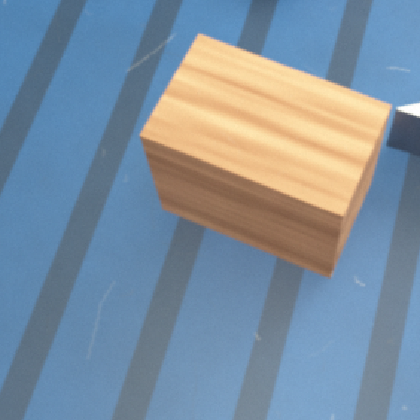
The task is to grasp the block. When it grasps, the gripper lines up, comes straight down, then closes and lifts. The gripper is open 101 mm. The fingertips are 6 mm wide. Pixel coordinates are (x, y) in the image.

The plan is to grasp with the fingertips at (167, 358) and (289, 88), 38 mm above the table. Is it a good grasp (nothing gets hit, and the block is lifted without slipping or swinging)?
Yes
